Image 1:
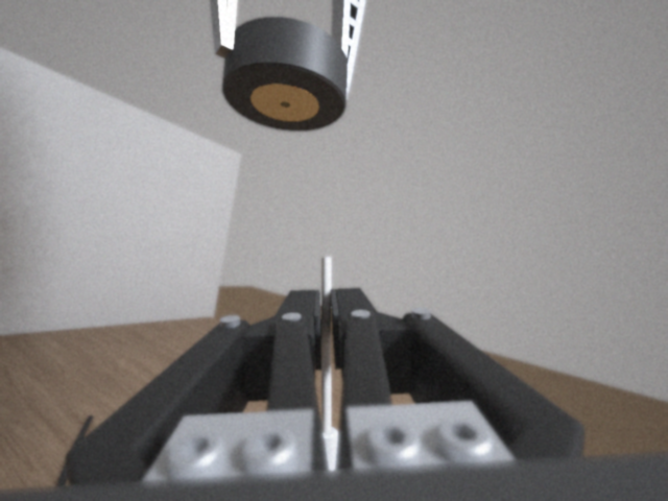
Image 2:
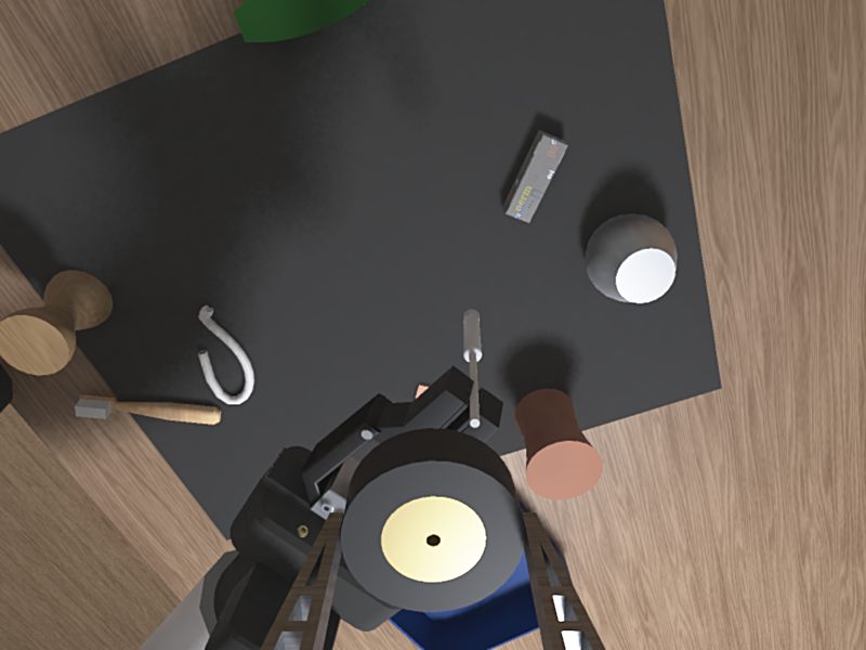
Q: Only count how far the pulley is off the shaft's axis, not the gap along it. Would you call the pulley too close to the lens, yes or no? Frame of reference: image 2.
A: Yes
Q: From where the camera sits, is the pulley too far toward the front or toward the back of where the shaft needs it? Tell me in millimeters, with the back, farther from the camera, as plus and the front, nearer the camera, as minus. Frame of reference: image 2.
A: -8.3 mm
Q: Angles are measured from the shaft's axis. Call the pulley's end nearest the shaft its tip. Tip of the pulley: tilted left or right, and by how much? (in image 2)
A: Left by 4°
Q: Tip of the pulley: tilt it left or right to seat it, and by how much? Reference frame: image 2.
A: Right by 4°
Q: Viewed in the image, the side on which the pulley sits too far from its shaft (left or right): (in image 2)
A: Left
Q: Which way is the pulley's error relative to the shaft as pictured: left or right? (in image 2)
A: Left
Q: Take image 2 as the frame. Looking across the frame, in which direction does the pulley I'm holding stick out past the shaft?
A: To the left.
